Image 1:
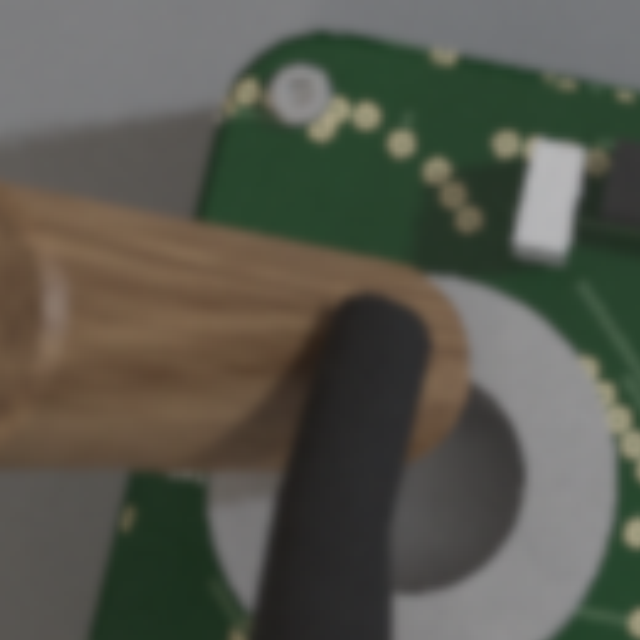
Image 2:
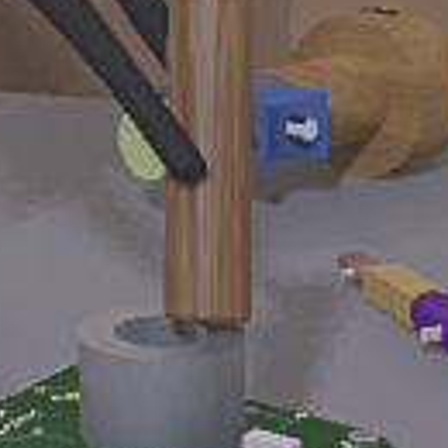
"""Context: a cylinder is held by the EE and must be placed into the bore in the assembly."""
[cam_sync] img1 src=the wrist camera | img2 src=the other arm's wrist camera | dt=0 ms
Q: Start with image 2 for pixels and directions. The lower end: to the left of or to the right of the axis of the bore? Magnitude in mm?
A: 6.9 mm right
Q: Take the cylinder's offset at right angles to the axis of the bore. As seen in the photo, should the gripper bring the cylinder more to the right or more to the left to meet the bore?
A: It should bring it more to the left.
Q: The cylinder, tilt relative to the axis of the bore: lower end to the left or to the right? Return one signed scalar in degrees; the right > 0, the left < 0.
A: -2
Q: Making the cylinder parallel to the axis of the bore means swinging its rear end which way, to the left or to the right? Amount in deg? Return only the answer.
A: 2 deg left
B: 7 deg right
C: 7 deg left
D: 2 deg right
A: A
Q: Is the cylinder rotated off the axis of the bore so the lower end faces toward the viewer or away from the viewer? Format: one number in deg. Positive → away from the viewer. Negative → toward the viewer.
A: -18
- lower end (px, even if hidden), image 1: (376, 367)
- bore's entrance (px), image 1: (413, 478)
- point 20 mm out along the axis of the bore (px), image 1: (393, 448)
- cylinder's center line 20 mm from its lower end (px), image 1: (238, 351)
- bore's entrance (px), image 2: (159, 331)
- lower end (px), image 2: (206, 320)
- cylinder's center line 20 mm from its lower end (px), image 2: (208, 189)
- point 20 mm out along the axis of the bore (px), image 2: (155, 205)
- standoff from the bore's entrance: 2.0 mm
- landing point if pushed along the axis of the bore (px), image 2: (206, 332)
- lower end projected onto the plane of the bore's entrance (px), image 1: (378, 370)
